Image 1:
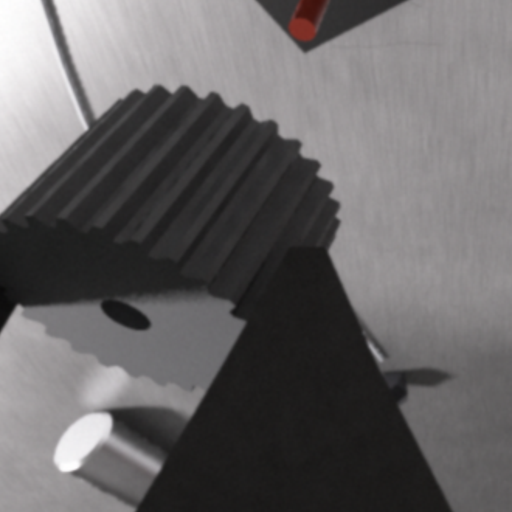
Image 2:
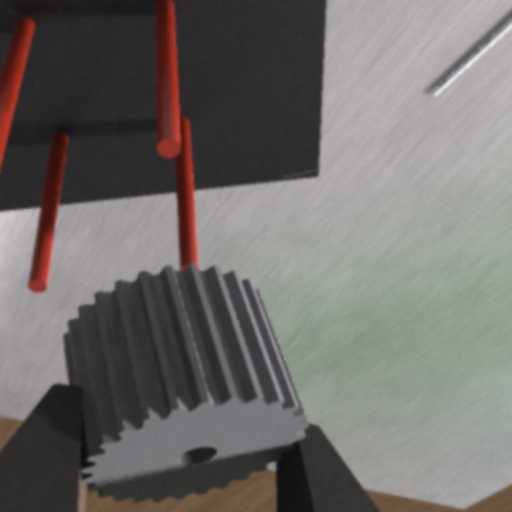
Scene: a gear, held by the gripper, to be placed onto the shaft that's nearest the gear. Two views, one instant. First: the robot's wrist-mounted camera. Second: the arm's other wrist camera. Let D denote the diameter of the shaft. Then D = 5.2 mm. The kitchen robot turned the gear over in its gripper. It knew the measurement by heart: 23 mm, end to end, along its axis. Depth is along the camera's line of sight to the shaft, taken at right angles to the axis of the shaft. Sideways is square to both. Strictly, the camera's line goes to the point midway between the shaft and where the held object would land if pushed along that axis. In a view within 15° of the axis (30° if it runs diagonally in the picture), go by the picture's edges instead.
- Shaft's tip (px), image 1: [302, 29]
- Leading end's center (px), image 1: [225, 182]
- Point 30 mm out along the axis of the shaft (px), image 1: [259, 127]
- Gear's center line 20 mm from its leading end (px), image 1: [142, 293]
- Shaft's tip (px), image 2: [169, 148]
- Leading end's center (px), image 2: [164, 328]
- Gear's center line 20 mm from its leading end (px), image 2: [192, 435]
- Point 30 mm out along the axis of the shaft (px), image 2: [172, 248]
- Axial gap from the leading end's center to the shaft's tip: 46 mm
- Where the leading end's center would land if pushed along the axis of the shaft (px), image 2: [161, 158]
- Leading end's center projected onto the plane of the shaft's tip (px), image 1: [300, 15]
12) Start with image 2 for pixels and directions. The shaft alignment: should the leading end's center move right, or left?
Right
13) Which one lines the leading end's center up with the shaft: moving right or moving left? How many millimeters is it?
Right, 2 mm
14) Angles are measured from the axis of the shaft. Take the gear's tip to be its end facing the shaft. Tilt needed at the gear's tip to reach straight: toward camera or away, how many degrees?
Away, 4°
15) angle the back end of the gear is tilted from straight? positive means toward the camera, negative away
-4°
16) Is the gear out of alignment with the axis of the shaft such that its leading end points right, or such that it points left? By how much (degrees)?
Left, 11°
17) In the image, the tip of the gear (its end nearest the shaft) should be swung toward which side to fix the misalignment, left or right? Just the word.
right
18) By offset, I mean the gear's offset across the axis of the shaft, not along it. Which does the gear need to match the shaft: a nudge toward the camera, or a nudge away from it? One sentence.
It needs a nudge toward the camera.
